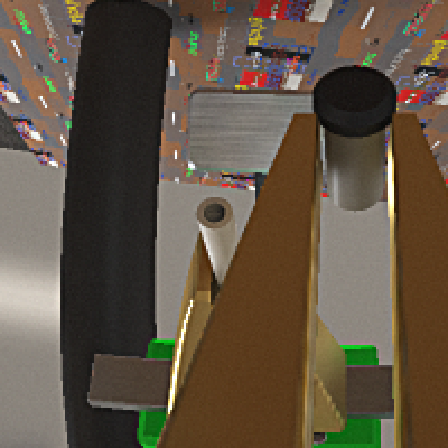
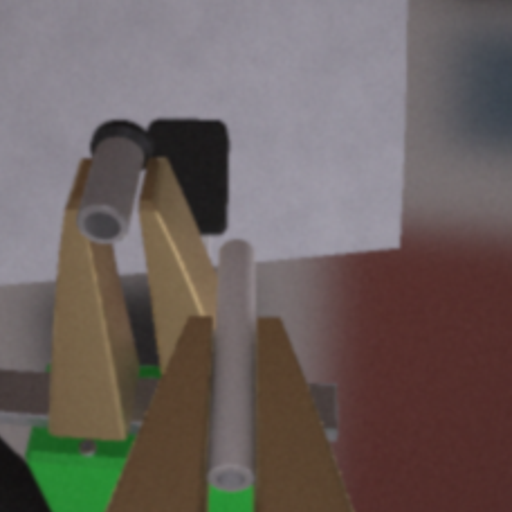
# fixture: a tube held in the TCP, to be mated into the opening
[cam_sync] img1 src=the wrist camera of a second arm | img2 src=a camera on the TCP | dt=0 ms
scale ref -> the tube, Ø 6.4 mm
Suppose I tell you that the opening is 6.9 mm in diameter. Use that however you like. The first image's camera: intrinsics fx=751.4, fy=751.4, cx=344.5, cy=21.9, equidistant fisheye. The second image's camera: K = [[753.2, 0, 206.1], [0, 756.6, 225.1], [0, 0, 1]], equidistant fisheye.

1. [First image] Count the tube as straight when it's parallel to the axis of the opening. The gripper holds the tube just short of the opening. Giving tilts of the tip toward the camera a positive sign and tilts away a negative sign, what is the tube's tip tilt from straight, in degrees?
+7°
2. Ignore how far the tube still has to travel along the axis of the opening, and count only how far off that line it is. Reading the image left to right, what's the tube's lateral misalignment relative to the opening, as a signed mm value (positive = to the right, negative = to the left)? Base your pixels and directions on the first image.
-24.5 mm
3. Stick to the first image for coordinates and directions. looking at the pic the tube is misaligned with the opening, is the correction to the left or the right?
to the right
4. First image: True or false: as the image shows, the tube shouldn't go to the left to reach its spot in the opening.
True
